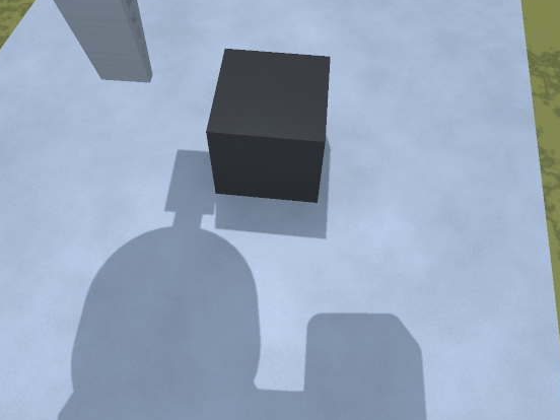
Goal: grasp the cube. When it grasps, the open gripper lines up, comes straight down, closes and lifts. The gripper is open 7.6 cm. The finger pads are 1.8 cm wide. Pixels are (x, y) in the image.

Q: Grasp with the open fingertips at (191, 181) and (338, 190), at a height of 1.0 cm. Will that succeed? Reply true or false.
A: true
